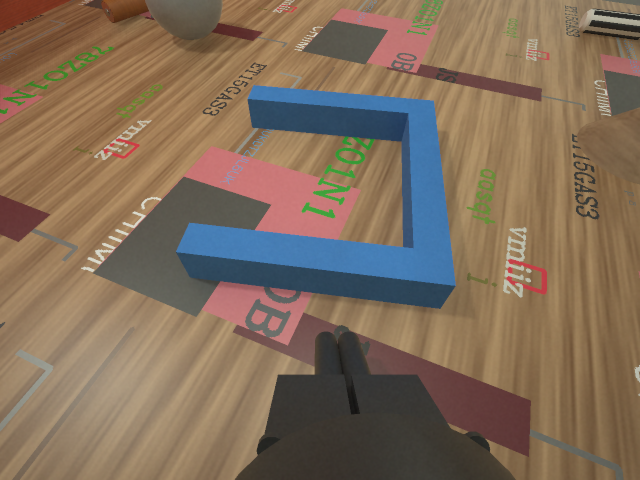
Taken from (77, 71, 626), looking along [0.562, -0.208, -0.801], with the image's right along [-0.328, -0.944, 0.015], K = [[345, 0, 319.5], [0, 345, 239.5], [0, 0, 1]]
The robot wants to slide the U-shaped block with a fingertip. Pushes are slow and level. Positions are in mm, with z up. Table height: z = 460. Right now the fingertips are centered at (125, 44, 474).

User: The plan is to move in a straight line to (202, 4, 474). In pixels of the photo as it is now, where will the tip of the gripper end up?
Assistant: (353, 204)

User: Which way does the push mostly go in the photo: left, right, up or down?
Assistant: up

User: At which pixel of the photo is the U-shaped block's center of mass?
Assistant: (357, 179)

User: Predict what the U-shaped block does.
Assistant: It slides along with almost no turn.

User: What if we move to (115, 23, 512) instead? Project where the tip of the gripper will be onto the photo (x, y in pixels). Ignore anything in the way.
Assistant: (407, 316)
